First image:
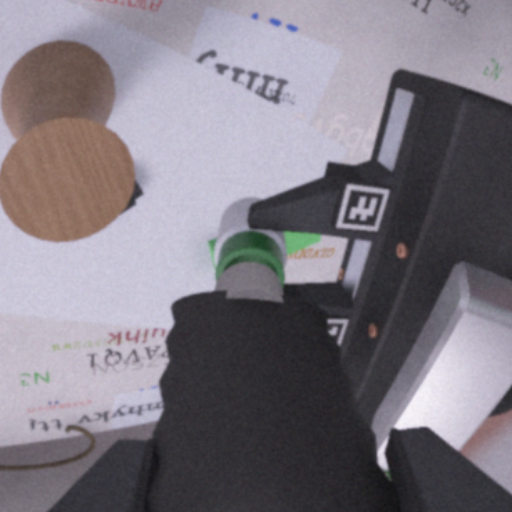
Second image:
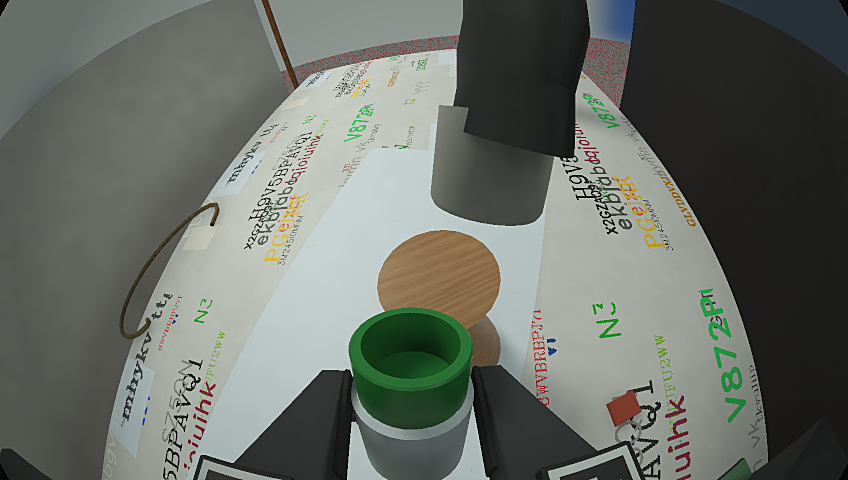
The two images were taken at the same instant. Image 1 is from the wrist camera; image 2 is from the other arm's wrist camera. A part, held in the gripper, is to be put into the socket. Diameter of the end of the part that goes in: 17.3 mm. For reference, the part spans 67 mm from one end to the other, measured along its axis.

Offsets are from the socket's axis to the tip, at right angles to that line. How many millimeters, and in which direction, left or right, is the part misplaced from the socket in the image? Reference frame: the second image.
11.6 mm, right
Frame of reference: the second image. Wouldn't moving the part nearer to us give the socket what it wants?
Yes
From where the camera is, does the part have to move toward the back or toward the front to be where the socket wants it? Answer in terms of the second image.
front
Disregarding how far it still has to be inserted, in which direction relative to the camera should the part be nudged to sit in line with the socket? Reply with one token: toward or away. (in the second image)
toward
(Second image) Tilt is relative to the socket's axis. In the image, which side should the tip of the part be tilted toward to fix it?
Right
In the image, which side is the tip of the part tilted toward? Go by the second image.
Left
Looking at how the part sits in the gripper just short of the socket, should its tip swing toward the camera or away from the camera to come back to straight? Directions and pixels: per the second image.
Its tip should swing 3.2° toward the camera.
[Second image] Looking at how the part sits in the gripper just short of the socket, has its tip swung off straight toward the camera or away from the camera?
Its tip has swung 3.2° away from the camera.
